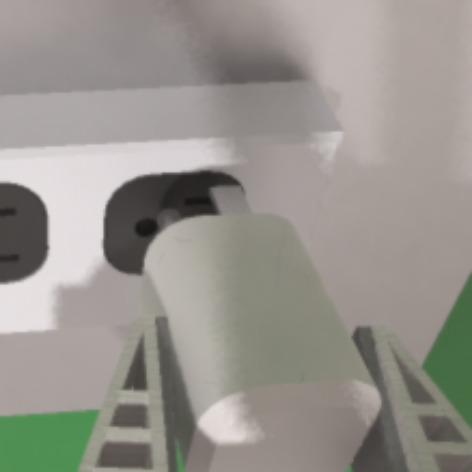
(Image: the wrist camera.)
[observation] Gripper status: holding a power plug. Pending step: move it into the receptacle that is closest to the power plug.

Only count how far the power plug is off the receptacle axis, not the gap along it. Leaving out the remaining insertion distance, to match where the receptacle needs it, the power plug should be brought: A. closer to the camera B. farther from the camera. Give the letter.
B
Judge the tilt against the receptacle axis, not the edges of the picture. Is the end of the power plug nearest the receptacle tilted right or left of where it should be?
left
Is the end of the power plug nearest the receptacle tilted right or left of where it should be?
left
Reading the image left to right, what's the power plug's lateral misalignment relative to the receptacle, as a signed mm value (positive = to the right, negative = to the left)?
+5.1 mm
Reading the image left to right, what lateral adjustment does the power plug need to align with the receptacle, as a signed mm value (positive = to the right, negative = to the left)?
-5.1 mm
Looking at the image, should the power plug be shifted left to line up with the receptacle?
Yes
